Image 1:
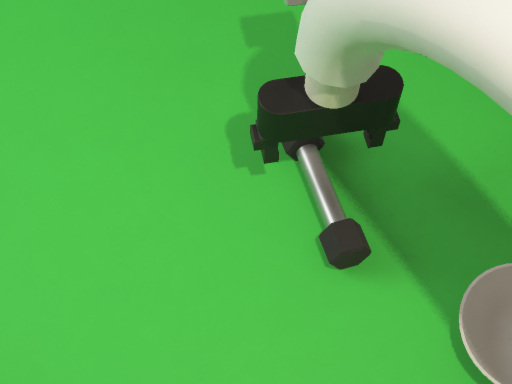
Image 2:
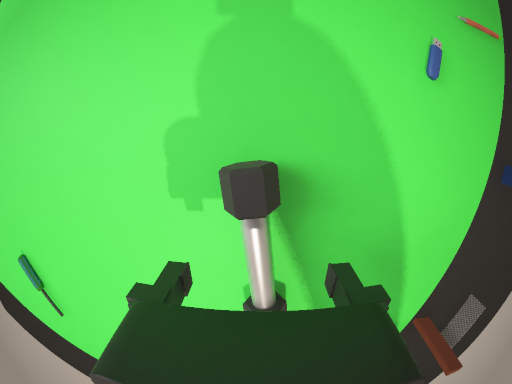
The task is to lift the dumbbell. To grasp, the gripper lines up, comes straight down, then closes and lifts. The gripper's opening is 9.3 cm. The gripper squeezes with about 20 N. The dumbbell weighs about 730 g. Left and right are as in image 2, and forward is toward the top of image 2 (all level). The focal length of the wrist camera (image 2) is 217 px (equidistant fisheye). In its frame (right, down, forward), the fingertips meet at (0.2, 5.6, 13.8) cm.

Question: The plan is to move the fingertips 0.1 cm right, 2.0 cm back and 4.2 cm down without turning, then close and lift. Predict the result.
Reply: It slips out of the fingers as they lift.
